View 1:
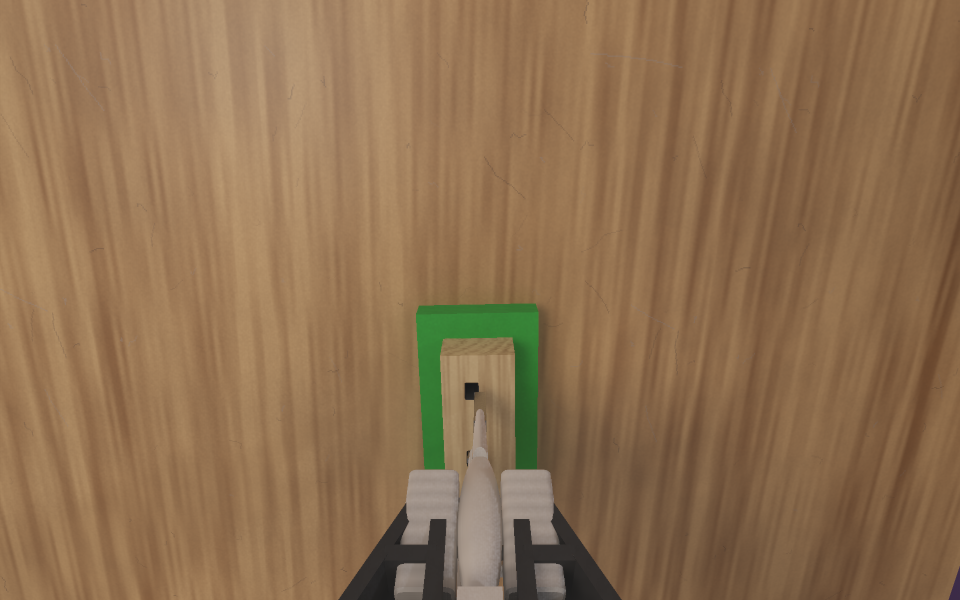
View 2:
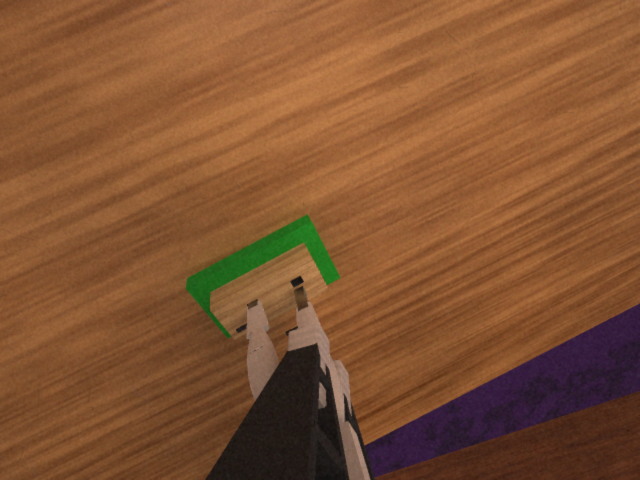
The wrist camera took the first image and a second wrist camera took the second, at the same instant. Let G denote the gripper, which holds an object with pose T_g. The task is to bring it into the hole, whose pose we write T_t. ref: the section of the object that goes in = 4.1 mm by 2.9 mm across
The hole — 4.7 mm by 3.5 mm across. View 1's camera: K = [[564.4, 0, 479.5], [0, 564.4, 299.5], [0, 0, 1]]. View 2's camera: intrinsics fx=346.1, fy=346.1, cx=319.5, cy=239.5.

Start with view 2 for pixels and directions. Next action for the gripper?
Swing the object's tail end 4 deg to the right, pivoting on its tip. Move the object 0.22 cm toward the viewer. Then guide it straight in.
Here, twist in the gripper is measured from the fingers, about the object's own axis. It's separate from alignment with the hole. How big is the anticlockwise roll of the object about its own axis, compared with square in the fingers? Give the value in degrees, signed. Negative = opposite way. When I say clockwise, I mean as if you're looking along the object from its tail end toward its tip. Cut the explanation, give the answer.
0
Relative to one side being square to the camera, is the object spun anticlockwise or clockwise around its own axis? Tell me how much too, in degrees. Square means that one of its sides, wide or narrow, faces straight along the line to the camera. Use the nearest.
Can't tell exactly from this view: somewhere between 5 deg anticlockwise and 33 deg anticlockwise. I'd look again from closer, or from another side.
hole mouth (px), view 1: x=471, y=391
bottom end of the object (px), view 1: x=480, y=398
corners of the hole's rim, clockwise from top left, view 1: x=464, y=382, x=478, y=382, x=478, y=399, x=465, y=399
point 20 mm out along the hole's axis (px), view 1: x=470, y=431
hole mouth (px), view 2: x=297, y=281
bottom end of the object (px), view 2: x=299, y=290
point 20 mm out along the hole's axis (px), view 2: x=308, y=312
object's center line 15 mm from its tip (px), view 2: x=305, y=314
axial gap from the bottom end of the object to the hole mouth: 0.32 cm
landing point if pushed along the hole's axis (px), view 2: x=298, y=286
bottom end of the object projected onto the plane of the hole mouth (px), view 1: x=480, y=393
